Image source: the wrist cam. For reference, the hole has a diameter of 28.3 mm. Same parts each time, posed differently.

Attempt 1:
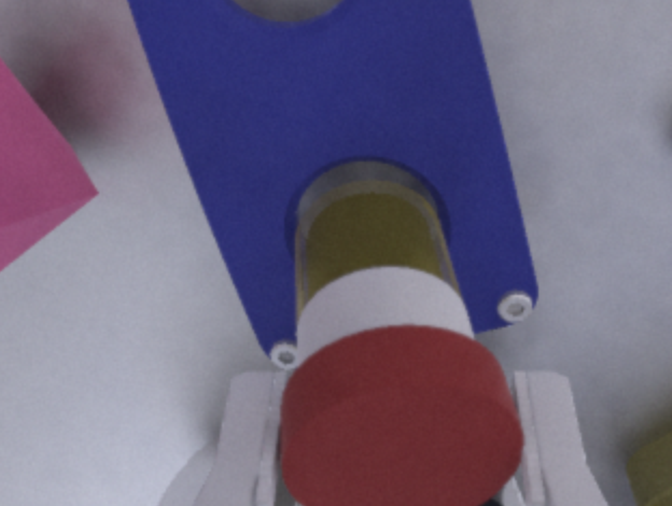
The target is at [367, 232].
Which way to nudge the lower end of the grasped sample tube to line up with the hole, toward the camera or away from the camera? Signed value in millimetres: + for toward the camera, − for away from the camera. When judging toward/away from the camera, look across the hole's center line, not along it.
0
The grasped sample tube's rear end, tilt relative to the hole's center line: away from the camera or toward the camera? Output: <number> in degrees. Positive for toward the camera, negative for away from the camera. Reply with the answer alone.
-6
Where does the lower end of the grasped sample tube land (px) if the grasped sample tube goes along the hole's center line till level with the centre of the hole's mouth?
[368, 232]
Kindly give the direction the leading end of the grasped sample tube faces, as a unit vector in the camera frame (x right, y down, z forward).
[-0.13, -0.39, 0.91]

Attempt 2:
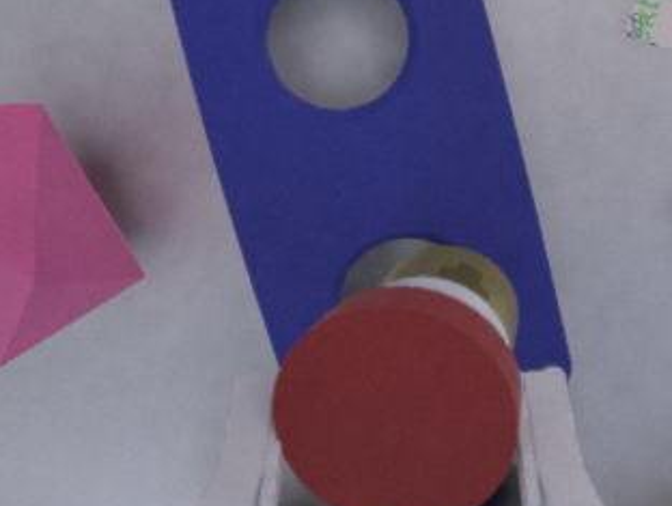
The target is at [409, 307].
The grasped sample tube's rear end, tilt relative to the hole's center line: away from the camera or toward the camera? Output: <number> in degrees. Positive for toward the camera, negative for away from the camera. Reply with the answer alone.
6
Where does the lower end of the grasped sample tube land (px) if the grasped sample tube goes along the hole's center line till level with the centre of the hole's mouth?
[446, 304]
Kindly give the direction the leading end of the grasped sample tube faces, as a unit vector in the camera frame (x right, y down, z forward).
[0.20, 0.03, 0.98]

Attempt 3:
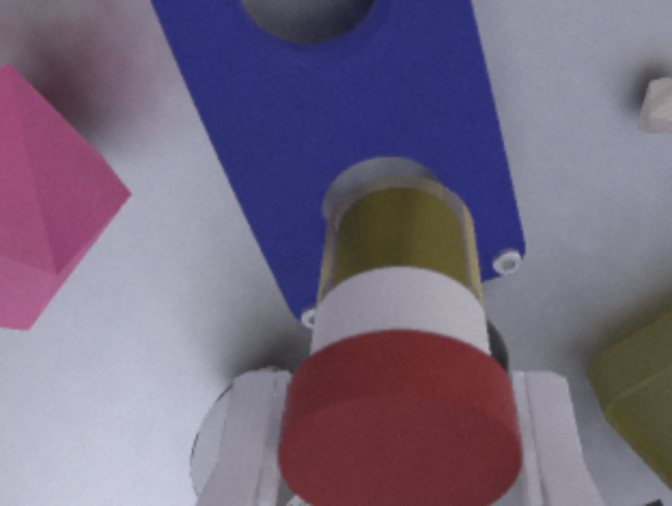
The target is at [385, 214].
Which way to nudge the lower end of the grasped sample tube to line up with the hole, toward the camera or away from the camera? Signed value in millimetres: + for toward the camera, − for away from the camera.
-14
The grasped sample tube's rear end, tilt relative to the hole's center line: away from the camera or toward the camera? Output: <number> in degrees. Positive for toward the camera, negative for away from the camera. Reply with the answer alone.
2
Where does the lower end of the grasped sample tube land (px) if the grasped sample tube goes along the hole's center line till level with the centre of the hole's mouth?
[383, 161]
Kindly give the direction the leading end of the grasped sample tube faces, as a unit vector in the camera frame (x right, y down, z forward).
[0.00, -0.43, 0.90]

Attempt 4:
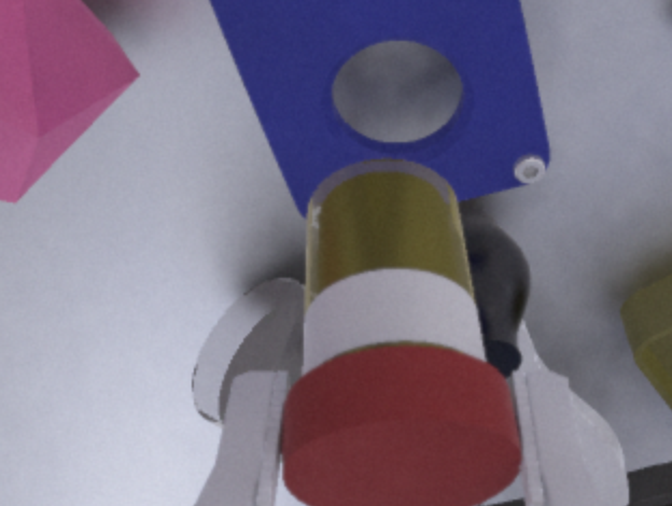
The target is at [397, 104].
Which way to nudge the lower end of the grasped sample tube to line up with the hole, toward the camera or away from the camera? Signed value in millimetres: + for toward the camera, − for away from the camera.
6
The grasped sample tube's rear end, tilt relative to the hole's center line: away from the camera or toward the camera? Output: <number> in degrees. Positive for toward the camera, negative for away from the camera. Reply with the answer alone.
-5
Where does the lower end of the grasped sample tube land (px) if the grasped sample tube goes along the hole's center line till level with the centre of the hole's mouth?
[381, 127]
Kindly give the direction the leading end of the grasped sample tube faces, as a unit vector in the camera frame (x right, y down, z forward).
[-0.07, -0.55, 0.83]

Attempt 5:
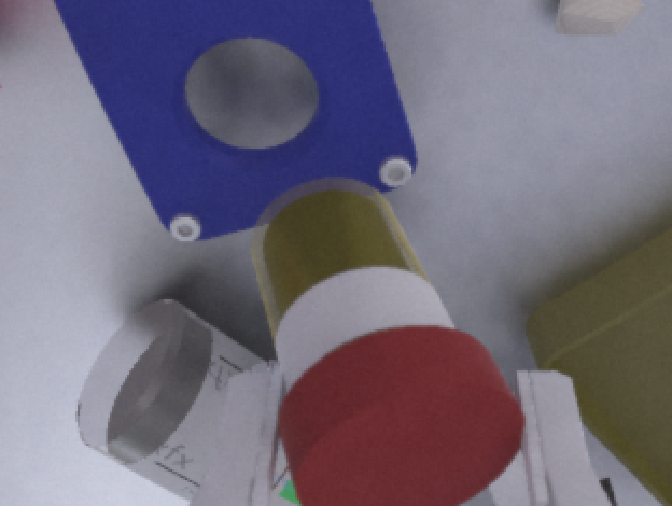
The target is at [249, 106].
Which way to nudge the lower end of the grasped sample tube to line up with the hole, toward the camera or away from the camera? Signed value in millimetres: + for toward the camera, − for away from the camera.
14
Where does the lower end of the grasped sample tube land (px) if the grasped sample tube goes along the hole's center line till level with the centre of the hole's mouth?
[320, 167]
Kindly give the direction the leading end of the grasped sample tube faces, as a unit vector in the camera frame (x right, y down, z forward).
[-0.30, -0.42, 0.86]

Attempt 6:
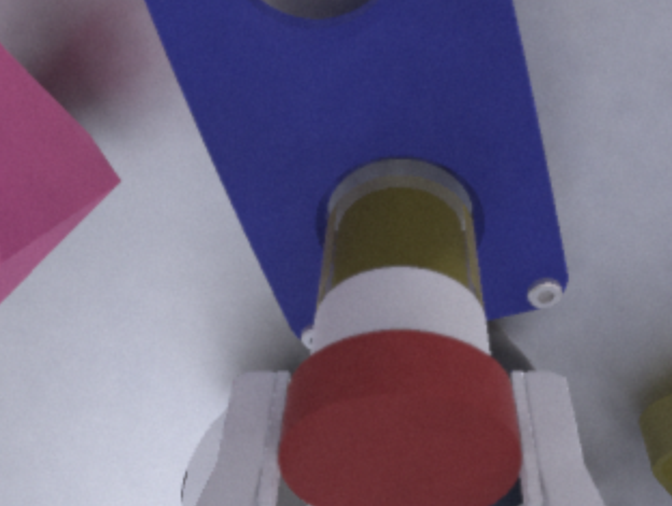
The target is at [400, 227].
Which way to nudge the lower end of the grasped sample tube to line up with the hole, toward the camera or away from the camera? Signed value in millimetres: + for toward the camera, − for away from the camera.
0
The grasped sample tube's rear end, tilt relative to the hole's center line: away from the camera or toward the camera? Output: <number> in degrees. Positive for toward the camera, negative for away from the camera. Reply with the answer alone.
0
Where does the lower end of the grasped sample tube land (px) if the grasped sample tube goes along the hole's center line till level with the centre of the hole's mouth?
[400, 227]
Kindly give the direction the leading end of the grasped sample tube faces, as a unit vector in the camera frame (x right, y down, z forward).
[0.00, -0.43, 0.90]

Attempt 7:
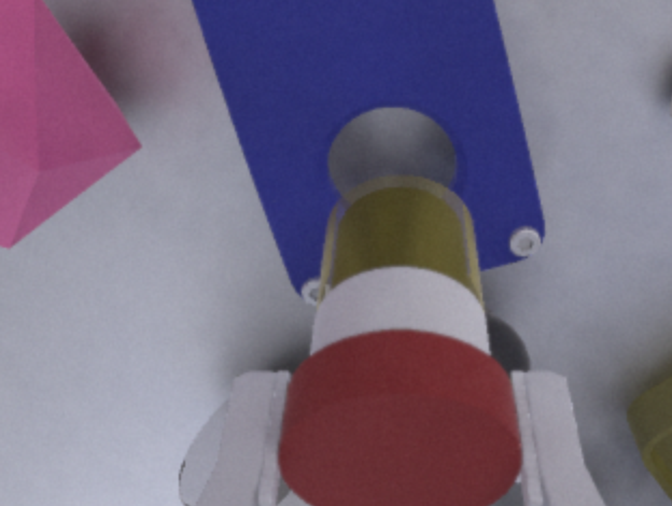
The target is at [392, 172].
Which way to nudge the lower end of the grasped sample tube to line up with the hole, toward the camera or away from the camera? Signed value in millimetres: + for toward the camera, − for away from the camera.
3
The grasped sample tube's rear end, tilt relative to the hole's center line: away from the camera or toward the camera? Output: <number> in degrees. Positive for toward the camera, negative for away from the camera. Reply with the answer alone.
-10
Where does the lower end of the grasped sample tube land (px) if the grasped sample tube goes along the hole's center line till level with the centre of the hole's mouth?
[398, 183]
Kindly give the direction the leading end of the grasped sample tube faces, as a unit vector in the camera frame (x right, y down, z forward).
[0.00, -0.43, 0.90]

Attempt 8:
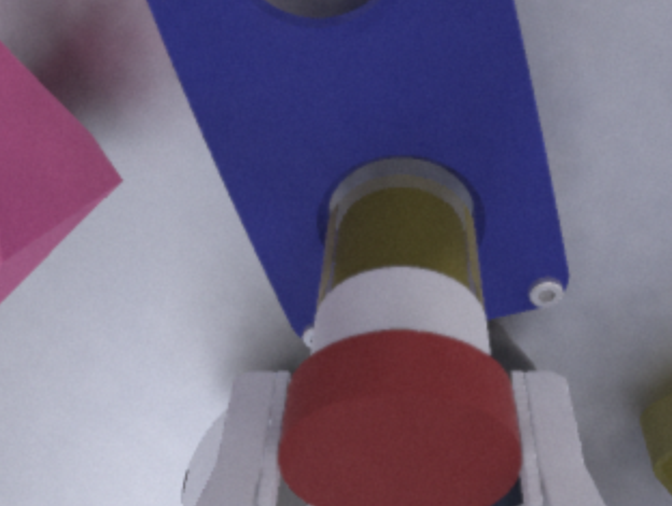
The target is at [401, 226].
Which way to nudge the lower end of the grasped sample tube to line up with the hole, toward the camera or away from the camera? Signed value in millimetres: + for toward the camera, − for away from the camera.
0
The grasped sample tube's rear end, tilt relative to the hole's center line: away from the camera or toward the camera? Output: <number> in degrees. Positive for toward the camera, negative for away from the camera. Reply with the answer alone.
0
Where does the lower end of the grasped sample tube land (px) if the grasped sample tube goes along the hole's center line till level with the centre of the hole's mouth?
[400, 226]
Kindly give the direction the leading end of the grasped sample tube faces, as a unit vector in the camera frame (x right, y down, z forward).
[0.00, -0.43, 0.90]
